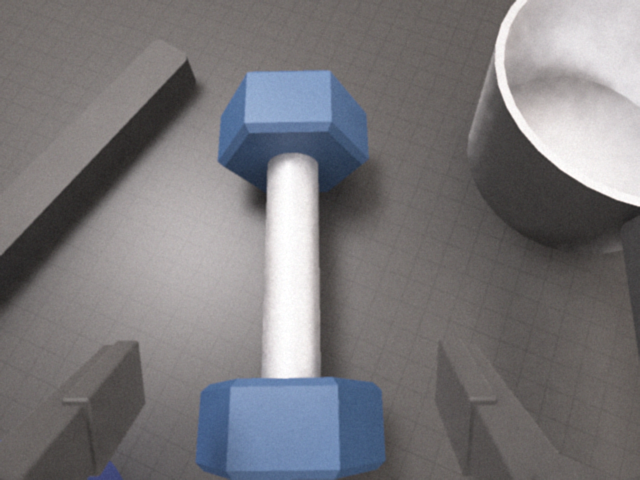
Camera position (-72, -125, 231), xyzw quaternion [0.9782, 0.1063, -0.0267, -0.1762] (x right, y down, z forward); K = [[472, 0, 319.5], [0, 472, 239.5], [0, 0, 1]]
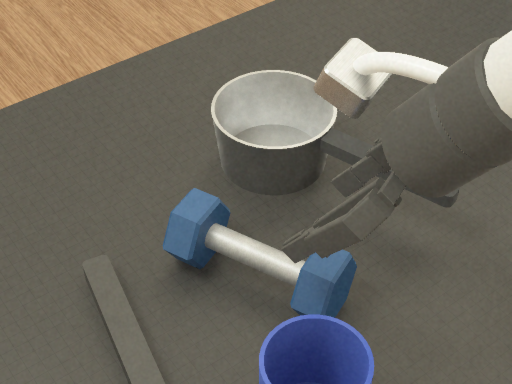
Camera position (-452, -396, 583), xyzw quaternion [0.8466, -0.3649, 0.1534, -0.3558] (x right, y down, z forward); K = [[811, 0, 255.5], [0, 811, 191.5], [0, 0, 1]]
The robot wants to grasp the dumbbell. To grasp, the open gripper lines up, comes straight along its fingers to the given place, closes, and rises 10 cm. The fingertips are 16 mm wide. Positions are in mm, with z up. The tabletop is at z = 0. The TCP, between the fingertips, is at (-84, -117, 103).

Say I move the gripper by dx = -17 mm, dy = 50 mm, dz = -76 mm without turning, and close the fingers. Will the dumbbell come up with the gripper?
Yes

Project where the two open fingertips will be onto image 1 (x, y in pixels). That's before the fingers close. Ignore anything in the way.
(206, 267) and (376, 266)
